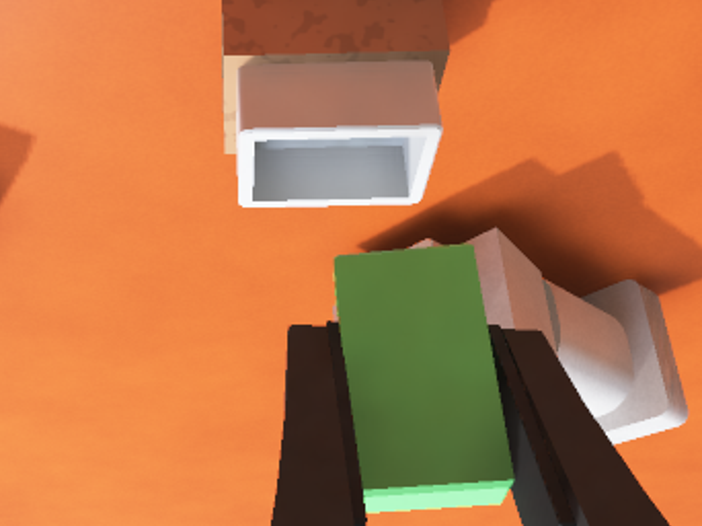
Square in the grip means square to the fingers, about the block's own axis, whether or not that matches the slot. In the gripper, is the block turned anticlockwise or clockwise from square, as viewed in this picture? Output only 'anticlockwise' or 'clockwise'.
anticlockwise

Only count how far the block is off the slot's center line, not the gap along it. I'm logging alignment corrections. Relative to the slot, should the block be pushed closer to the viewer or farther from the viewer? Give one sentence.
It should be pushed farther from the viewer.

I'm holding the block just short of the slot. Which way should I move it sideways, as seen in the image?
Left.

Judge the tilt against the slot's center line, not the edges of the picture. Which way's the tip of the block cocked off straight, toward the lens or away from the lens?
Toward

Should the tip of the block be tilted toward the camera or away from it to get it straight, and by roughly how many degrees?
Away from the camera, 2°

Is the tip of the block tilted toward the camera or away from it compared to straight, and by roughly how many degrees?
Toward the camera, 2°

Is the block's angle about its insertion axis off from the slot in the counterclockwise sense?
Yes.

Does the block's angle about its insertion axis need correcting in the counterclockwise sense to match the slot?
No.
